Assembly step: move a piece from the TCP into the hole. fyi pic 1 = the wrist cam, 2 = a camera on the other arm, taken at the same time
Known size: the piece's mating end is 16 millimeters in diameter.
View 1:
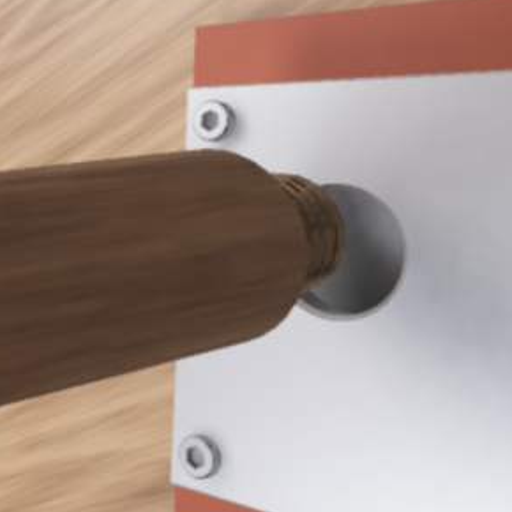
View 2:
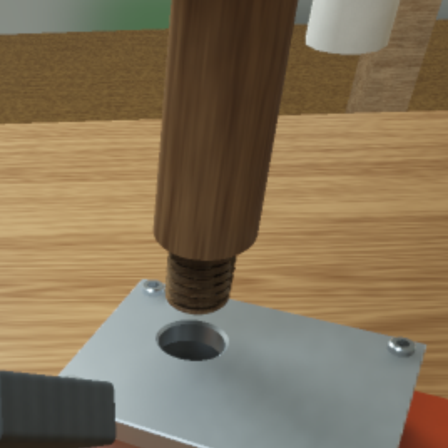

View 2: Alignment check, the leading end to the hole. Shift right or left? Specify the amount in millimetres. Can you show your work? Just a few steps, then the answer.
Leading end at [196, 296], hole at [192, 339]
Gap along the axis ≈ 10.8 mm
Pushed straight in, it lands at [191, 334]
Its miss has a component of 1.3 px left
Scale that way ≈ 3.97 px/mm
Offset = 1.3 / 3.97 = 0.3 mm
=> Right, 0.3 mm

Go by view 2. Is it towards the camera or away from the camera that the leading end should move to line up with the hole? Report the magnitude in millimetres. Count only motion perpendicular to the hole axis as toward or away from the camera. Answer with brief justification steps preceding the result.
View 2: leading end at [196, 296], hole at [192, 339]
View 1: leading end at [285, 232], hole at [334, 252]
Let g be the gap along the axis, d the offset away from view 2's camera, and s the offset to the right in view 2
s ≈ -0.3 mm
In view 2 it looks 10.4 mm out along the axis: 0.84 g + 0.54 d = 10.4
In view 1 it looks -2.3 mm across the axis (down is positive): -0.97 d - 0.22 s = -2.3
Solving: g = 10.8 mm, d = 2.4 mm
=> Towards, 2.4 mm

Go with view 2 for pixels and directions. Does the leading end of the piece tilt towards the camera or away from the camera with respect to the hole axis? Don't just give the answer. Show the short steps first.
If it were straight, the piece would be seen about 61° from end-on
It's seen about 54° from end-on
Its rear end leans 61 - 54 = 7° towards the camera, so its leading end points away from the camera
=> Away

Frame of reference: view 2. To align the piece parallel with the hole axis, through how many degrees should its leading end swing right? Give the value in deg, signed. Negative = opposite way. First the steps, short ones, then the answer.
Leading end at [196, 296]
50 mm back along its center line: [225, 66]
If it were straight, that would be at [229, 55]
The difference has a component of 2.6 px left
At about 5.46 px/mm, that's 2.6 / 5.46 = 0.5 mm
Its rear end leans asin(0.5 / 50) = 1° that way, so its leading end points right
=> -1
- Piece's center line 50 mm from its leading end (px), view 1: [26, 279]
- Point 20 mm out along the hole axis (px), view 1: [253, 249]
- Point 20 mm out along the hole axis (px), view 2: [202, 265]
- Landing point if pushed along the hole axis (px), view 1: [328, 234]

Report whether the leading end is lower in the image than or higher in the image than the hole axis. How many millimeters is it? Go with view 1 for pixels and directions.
Higher, 2.3 mm

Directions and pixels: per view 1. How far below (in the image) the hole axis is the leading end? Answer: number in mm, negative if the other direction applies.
-2.3

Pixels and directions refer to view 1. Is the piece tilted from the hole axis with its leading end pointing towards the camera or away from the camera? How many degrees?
Away, 1 degree
